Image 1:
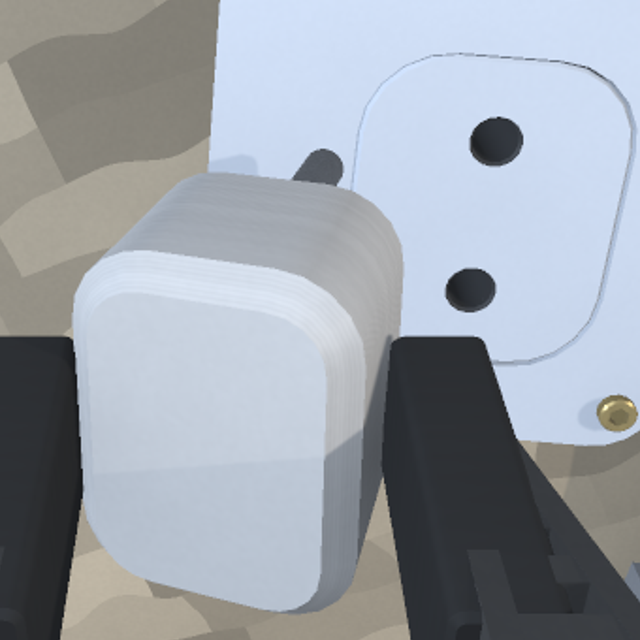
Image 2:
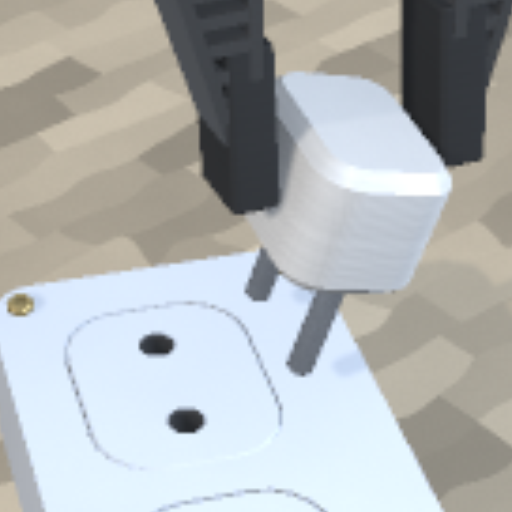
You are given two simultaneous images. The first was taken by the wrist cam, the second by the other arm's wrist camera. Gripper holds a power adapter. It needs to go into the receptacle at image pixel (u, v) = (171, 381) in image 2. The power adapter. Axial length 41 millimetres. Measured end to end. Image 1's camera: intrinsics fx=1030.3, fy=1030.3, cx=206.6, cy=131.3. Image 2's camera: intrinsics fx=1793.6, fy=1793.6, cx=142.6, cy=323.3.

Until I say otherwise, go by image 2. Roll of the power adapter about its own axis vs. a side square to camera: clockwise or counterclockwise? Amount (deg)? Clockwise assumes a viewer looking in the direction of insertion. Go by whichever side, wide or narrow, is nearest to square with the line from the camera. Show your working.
Across its tip, its midline runs from (265, 331) to (288, 331)
Square to the camera, that would run from (265, 326) to (288, 336)
So it's rolled about 35° counterclockwise
Answer: 35° counterclockwise

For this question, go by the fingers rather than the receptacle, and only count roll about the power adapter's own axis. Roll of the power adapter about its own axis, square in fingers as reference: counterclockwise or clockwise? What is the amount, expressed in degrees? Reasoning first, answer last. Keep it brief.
Across its tip, its midline runs from (265, 331) to (288, 331)
Square in the fingers, that would run from (265, 331) to (288, 331)
So it's rolled about 0°
Answer: 0°

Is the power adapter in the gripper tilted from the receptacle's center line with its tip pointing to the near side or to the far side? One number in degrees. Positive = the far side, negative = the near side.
-5

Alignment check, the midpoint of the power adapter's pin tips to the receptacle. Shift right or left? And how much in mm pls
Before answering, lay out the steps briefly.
Tip at (276, 331), receptacle at (171, 381)
Gap along the axis ≈ 4.7 mm
Pushed straight in, it lands at (275, 353)
Its miss has a component of 103.1 px right
Scale that way ≈ 6.1 px/mm
Offset = 103.1 / 6.1 = 16.9 mm
Answer: 16.9 mm left

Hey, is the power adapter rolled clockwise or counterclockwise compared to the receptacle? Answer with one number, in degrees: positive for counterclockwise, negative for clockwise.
4

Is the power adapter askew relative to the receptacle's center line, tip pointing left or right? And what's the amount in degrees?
15° left

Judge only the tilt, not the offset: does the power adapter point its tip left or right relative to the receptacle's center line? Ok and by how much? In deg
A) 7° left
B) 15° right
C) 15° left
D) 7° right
C

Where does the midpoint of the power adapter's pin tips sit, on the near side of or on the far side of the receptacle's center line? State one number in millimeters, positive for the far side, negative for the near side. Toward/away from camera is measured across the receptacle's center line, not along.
8.2

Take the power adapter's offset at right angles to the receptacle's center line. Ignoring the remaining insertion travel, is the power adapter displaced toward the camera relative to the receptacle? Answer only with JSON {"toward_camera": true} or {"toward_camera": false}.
{"toward_camera": false}
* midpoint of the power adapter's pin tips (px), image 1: (322, 244)
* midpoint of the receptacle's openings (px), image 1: (483, 218)
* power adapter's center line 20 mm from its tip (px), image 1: (275, 328)
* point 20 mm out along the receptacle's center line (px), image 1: (523, 304)
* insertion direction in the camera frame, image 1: [0.05, -0.34, 0.94]
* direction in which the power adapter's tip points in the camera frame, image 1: [0.33, -0.31, 0.89]
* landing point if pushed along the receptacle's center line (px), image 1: (320, 226)
